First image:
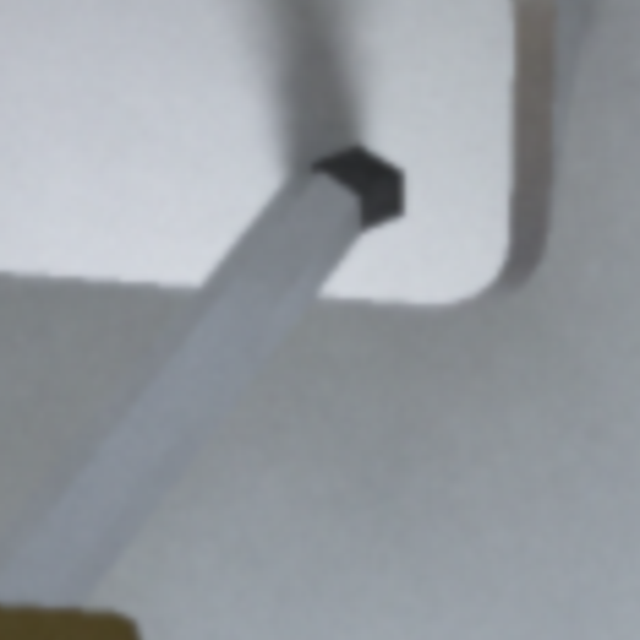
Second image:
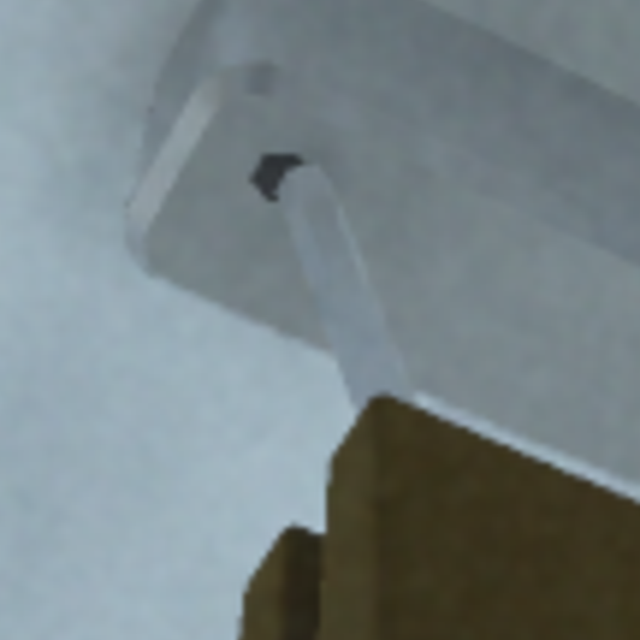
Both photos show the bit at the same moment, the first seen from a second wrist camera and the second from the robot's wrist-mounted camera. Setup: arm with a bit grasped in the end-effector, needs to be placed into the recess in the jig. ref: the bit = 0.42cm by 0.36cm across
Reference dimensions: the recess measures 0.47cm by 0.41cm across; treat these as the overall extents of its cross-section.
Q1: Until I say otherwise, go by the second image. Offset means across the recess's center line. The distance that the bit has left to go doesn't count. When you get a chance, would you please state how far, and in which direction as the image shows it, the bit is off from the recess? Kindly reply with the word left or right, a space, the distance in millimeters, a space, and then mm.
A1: right 1.6 mm
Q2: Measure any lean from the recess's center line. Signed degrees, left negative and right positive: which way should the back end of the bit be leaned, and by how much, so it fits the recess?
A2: -16°
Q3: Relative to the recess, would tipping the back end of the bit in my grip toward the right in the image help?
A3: No
